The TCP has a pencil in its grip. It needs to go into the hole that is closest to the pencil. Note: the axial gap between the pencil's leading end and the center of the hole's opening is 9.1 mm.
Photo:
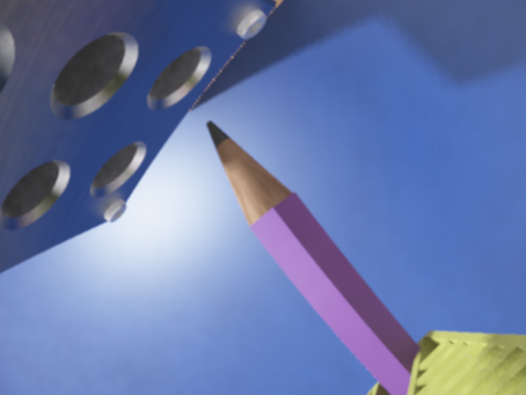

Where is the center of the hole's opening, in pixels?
(179, 79)
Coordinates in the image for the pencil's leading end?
(208, 122)
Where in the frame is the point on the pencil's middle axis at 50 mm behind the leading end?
(389, 354)
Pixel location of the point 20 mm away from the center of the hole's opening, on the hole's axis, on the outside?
(257, 161)
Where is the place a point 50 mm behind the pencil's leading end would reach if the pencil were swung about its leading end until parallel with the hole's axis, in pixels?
(420, 328)
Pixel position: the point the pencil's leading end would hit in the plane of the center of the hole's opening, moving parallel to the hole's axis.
(175, 86)
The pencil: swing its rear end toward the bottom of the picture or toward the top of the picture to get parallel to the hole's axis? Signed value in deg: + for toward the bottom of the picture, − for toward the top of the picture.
-8
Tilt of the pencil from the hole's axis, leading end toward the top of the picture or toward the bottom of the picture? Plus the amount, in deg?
Up, 8°
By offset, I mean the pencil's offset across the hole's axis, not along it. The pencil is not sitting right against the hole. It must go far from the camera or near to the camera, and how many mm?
Near to the camera, by 1.0 mm.
